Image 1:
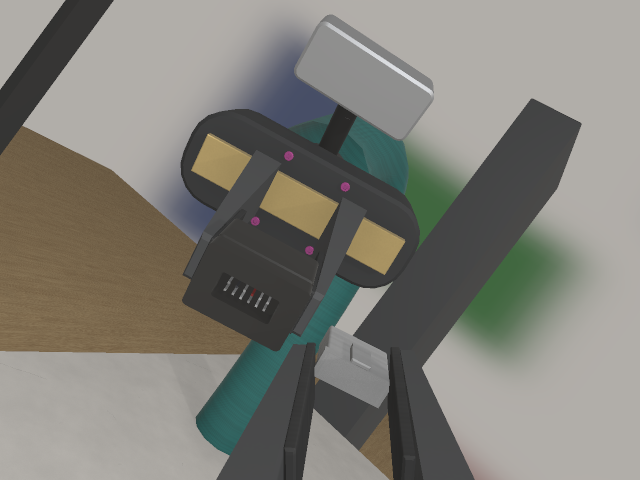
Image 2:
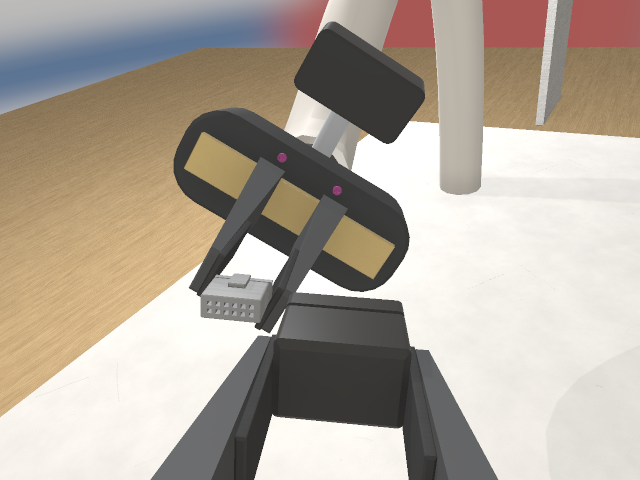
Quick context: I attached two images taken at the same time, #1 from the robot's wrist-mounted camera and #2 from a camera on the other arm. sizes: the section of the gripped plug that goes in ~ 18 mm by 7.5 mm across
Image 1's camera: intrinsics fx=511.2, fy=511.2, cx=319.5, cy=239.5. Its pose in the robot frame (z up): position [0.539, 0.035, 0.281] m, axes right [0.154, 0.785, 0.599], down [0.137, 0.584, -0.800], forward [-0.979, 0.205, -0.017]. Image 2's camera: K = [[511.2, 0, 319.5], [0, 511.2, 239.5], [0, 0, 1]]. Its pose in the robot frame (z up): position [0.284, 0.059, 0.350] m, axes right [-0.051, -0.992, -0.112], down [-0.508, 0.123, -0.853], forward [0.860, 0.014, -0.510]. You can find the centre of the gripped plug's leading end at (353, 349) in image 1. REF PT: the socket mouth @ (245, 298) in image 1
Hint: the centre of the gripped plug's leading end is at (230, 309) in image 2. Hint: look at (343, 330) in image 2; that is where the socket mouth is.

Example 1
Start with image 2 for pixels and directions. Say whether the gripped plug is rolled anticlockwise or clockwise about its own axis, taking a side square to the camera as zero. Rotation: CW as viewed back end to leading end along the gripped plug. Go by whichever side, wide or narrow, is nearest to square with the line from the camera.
Clockwise
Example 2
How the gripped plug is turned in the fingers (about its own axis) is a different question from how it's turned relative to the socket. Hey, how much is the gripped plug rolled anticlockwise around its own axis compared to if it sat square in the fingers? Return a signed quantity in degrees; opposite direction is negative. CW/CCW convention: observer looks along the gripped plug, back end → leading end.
-26
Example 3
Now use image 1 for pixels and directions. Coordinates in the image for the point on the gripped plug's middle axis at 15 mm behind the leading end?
(351, 377)
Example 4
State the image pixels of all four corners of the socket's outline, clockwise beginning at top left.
(221, 271), (281, 302), (268, 325), (209, 294)
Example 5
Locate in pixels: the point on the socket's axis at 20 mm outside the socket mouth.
(226, 330)
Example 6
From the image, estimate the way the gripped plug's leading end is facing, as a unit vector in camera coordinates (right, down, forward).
[0.08, -0.27, 0.96]
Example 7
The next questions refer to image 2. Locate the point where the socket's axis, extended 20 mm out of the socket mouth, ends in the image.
(345, 302)
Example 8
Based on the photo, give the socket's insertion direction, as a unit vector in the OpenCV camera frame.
[-0.08, 0.28, -0.96]
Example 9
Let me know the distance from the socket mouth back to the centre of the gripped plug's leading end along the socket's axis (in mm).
2.2 mm
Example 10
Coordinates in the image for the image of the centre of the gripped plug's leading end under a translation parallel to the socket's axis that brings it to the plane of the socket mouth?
(228, 312)
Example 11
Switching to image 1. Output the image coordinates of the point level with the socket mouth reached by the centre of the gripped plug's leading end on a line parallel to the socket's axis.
(353, 345)
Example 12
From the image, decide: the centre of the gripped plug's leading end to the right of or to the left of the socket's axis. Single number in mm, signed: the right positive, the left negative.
33.2
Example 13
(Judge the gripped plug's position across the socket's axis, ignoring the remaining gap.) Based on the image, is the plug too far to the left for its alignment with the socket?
No
